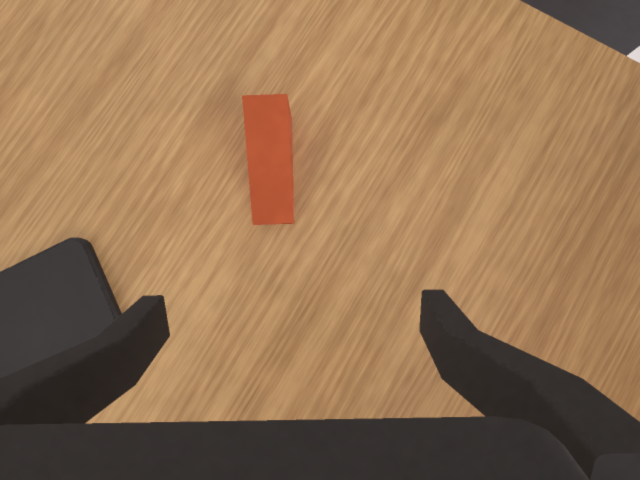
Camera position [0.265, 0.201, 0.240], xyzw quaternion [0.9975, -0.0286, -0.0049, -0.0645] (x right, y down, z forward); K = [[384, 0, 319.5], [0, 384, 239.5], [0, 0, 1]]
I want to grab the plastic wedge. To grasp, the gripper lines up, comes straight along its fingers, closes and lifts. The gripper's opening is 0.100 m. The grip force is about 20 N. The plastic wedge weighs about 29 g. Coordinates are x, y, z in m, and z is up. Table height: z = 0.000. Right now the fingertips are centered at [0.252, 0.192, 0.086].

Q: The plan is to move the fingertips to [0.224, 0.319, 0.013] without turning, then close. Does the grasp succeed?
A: Yes

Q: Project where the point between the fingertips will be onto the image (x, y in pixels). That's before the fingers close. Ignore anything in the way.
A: [248, 103]

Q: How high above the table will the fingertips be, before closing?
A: 0.013 m
